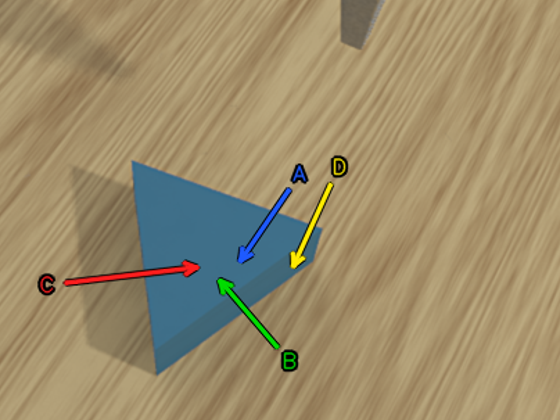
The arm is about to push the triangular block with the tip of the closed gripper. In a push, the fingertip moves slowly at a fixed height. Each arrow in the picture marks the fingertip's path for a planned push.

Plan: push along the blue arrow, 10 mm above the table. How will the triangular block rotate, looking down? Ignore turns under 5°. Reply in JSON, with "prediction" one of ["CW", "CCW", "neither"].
{"prediction": "CW"}
